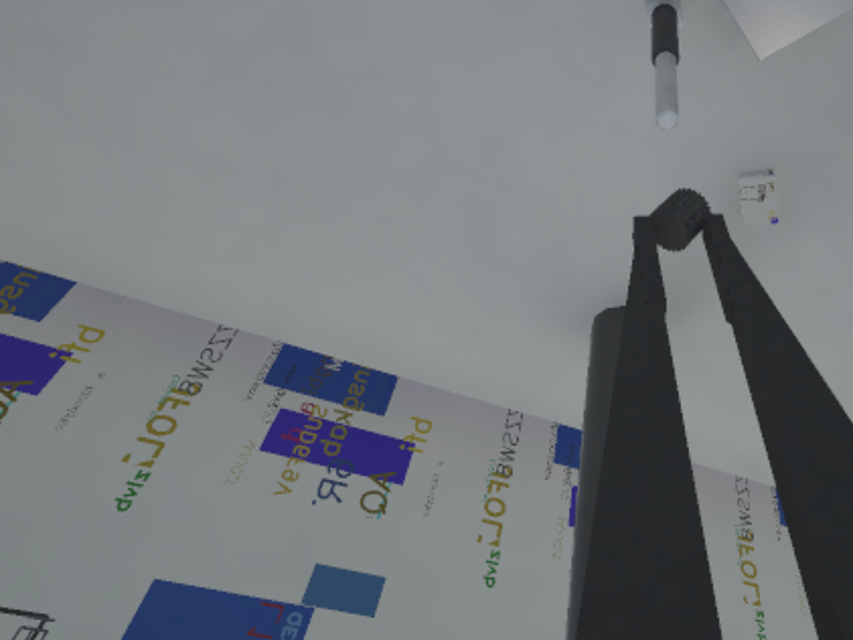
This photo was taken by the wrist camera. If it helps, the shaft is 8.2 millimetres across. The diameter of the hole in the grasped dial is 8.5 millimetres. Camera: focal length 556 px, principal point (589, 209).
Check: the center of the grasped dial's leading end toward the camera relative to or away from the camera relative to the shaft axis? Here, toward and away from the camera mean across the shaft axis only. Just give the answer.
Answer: away
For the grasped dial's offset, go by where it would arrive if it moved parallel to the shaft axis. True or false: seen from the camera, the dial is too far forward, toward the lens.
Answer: False
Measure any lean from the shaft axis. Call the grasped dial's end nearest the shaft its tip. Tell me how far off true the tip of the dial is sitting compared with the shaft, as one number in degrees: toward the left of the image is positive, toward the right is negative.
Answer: -31.0°
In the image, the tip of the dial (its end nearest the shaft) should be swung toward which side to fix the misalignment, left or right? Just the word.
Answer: left
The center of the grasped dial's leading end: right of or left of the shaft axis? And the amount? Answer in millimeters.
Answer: 6.3 mm right
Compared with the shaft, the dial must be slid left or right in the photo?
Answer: Left
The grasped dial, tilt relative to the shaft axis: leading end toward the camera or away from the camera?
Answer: away
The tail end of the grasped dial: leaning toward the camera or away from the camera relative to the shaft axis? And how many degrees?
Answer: 12.0 degrees toward
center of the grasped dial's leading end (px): (690, 208)
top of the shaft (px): (667, 121)
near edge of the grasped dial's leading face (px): (692, 190)
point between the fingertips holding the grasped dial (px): (676, 225)
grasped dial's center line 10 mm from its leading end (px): (674, 223)
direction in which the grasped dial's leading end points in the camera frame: [0.60, -0.48, 0.64]
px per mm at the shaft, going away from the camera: 2.4
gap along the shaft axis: 32.4 mm
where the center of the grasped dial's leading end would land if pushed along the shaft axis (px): (686, 145)
